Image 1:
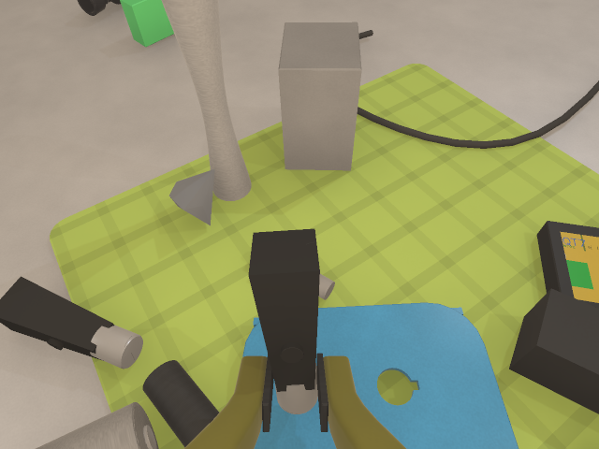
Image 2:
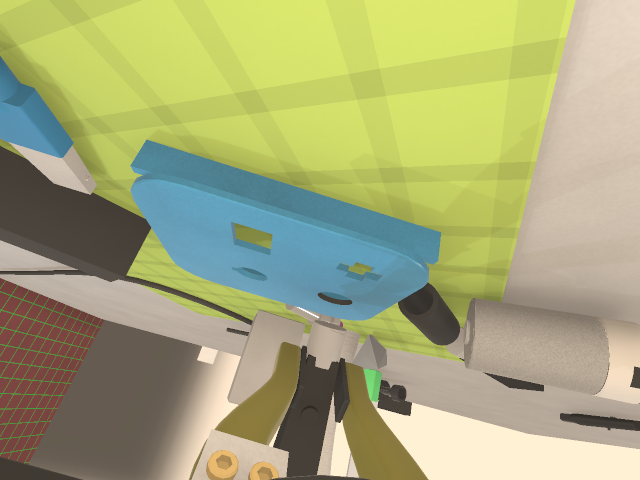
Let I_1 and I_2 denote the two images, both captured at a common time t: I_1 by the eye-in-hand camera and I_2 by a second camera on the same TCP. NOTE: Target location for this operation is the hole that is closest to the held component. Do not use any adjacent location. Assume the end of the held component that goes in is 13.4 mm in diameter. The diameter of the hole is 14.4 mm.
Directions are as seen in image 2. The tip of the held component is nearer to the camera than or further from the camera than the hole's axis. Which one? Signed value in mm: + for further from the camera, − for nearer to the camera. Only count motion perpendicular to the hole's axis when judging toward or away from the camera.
-4.8
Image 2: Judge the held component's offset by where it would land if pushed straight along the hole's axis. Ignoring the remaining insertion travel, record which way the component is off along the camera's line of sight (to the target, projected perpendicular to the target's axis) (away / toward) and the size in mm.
Toward, 4.8 mm
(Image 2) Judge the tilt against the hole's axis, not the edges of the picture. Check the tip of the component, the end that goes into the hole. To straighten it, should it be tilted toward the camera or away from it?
Away from it
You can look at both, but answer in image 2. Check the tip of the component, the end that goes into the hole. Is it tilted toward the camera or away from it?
Toward the camera
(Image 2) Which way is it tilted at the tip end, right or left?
right
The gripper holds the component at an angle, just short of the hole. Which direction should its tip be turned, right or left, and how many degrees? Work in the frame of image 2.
Left, 2 degrees
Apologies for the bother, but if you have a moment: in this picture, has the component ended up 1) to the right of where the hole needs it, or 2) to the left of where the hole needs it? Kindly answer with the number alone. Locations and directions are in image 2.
1
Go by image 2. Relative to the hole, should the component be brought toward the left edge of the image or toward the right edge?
It should be brought toward the left edge.
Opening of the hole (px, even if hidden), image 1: x=297, y=391
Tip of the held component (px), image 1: x=297, y=396
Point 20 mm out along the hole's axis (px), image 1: x=296, y=373
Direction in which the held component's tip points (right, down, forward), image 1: [0.06, 0.85, 0.52]
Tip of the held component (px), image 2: x=330, y=325
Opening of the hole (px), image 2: x=334, y=298
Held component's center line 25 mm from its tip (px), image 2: x=312, y=391
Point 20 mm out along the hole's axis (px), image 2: x=323, y=348
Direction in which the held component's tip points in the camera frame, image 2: [0.27, -0.96, 0.08]
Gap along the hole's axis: 11.9 mm
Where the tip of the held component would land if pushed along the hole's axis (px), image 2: x=337, y=295
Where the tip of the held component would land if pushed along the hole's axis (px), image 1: x=298, y=405
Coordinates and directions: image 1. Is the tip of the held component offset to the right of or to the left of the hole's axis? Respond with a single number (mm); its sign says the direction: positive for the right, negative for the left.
0.2
